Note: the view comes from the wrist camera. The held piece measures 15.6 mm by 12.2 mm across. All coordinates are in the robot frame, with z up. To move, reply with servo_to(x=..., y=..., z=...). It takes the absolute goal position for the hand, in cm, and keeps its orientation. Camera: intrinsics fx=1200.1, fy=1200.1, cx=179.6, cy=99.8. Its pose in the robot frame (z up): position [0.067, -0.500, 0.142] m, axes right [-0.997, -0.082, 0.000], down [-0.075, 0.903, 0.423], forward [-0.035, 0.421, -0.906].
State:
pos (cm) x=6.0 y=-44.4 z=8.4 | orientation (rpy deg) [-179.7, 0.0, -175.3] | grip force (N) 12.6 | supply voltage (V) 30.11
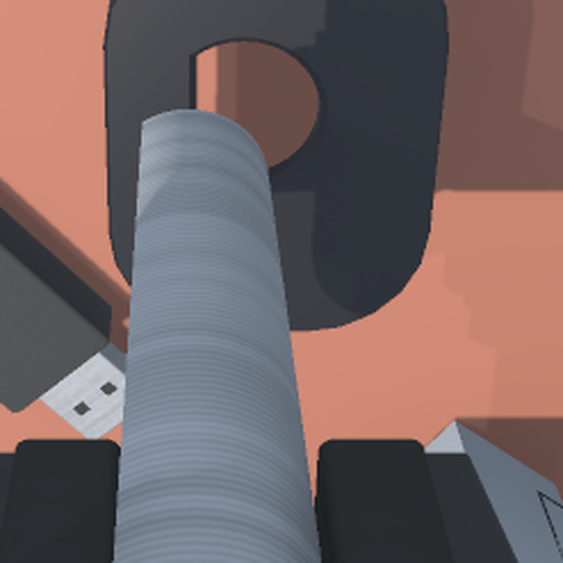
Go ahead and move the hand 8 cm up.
servo_to(x=6.0, y=-44.4, z=16.4)
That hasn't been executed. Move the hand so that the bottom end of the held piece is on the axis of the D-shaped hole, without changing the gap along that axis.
servo_to(x=5.4, y=-44.6, z=8.4)
